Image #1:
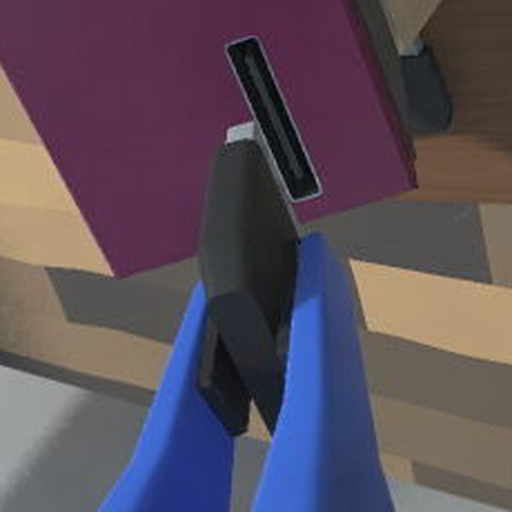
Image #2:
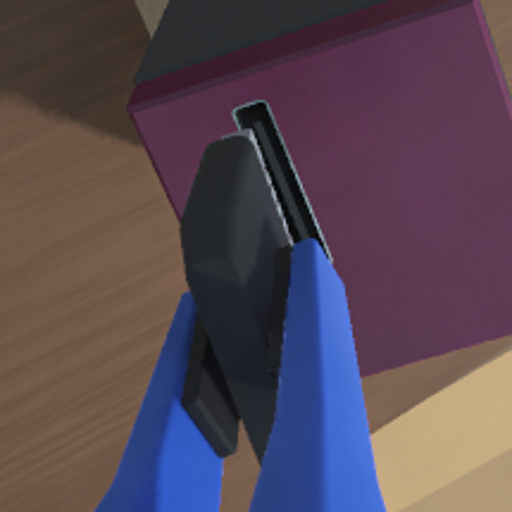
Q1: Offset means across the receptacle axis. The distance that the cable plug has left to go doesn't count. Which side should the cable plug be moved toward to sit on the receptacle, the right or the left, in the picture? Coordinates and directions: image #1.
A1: left
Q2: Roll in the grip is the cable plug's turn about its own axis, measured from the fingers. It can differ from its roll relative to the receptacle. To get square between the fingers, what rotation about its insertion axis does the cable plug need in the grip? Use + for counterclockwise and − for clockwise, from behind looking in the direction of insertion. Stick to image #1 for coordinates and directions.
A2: 10°
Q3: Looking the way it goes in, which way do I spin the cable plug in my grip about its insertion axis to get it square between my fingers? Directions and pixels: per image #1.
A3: Counterclockwise
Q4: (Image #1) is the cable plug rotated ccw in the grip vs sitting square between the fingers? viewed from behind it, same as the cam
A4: no
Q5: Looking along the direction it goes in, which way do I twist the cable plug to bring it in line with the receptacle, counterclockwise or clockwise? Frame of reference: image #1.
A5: Twist it 2° counterclockwise.
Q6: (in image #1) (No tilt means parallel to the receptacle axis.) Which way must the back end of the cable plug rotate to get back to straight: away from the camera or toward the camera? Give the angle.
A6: Toward the camera, 4°
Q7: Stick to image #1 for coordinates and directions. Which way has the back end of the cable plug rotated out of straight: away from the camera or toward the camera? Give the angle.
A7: Away from the camera, 4°
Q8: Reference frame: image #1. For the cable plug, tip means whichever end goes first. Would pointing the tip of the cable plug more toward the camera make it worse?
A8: Yes
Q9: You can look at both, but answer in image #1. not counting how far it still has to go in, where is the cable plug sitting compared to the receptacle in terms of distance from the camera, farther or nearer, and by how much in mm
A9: farther, 4.4 mm
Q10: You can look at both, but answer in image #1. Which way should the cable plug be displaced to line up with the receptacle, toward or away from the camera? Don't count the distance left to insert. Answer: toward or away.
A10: toward
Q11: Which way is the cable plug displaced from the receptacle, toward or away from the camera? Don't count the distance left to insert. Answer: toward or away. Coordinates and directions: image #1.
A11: away
